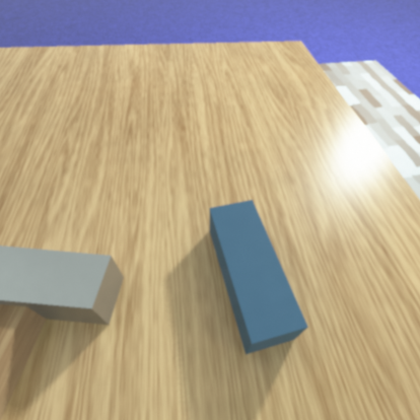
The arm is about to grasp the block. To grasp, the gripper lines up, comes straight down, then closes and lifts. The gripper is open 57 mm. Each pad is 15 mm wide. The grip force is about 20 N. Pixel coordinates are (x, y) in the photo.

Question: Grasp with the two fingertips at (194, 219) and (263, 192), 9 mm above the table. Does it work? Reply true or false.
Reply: false
